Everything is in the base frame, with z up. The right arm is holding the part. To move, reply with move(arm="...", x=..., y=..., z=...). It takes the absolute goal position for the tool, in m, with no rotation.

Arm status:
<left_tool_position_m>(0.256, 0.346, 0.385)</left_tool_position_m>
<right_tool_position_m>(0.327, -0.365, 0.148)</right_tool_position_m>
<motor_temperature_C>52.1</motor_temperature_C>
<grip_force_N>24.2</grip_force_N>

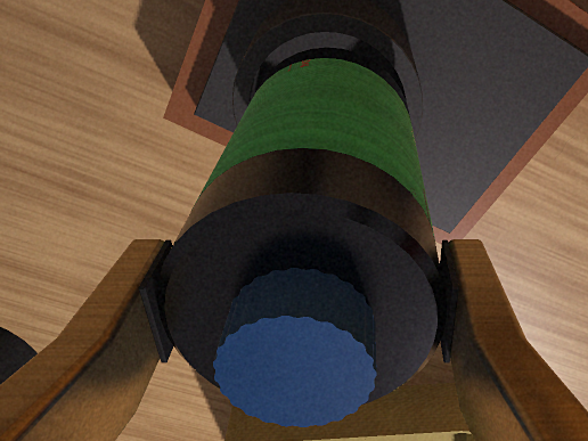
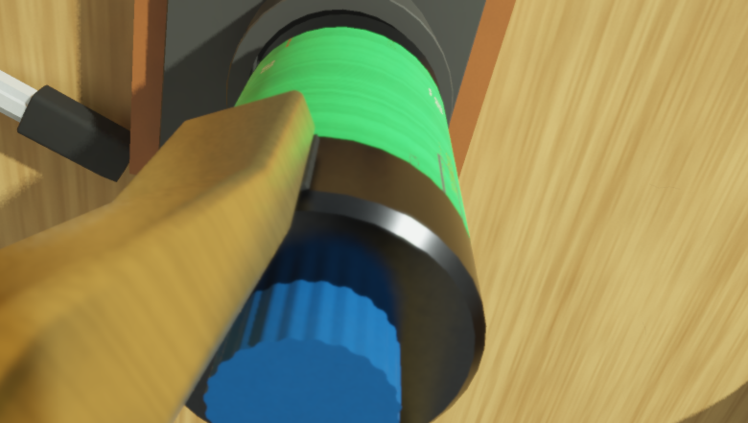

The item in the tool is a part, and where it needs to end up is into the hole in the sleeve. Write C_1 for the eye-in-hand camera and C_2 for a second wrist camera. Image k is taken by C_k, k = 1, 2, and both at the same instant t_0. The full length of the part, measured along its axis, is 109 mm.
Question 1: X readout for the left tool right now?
0.256 m
